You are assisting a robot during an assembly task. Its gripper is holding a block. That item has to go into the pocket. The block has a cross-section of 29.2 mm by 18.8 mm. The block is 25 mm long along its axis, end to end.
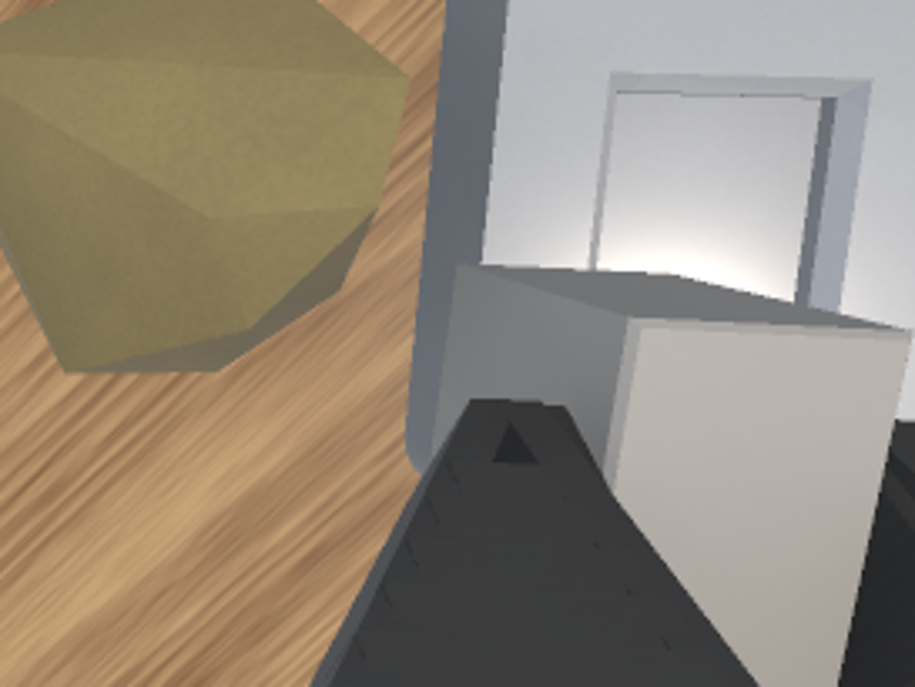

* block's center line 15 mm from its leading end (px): (644, 480)
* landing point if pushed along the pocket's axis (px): (427, 367)

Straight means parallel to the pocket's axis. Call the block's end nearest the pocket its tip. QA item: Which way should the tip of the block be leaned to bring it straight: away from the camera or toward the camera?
The tip should be leaned 6° away from the camera.

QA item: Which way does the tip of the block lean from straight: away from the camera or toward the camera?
The tip leans 6° toward the camera.

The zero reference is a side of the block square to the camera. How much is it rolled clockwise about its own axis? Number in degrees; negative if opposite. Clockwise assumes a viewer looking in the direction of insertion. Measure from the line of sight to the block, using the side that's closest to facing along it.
-25

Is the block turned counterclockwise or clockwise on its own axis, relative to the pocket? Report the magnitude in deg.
1 deg clockwise

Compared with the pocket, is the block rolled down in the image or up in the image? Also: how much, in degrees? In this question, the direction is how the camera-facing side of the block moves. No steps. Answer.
1 deg up

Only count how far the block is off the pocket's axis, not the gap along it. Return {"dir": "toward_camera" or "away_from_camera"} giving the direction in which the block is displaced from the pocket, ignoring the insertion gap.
{"dir": "toward_camera"}

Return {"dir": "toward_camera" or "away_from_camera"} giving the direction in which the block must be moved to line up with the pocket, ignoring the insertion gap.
{"dir": "away_from_camera"}

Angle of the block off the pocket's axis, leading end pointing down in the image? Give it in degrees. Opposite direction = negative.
-2
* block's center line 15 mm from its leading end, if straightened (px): (626, 468)
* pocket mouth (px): (718, 241)
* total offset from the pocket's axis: 33.6 mm
